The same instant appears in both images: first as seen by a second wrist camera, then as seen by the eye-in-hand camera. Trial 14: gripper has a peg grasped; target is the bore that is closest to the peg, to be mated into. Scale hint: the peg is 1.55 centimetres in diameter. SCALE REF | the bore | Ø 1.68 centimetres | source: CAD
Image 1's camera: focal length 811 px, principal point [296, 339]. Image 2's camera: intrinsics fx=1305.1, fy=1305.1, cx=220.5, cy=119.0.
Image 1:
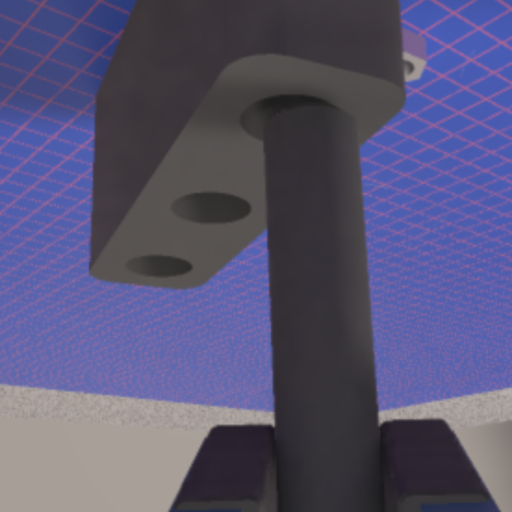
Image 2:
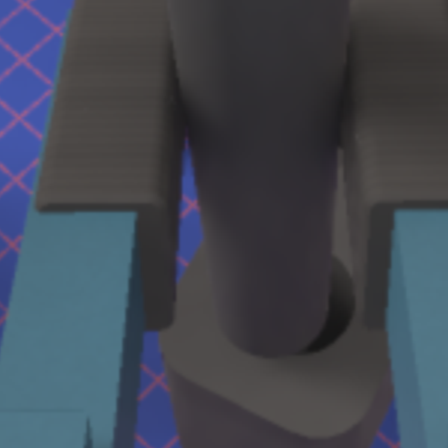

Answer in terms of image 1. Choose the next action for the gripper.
Move the peg 3.2 mm to the left and 2.0 mm away from the viewer. Then guide it straight in.

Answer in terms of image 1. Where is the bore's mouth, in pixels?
[290, 121]

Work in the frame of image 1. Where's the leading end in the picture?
[310, 121]

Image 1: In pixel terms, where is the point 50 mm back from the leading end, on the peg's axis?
[326, 425]

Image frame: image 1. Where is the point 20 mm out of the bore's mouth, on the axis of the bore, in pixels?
[293, 234]

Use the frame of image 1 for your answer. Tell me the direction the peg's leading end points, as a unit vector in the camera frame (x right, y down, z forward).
[-0.05, -0.97, 0.25]

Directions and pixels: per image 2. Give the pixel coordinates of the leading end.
[270, 307]

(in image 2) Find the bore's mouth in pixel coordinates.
[294, 296]

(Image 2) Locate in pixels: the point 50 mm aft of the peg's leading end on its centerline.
[264, 137]

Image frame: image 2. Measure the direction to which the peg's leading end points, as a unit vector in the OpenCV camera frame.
[0.05, 0.47, 0.88]

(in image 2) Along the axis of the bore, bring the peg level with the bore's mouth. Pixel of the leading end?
[270, 310]

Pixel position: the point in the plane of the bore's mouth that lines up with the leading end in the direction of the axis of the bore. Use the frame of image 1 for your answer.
[309, 114]

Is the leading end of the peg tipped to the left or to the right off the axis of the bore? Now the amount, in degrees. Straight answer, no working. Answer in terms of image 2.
Right, 1.1 degrees
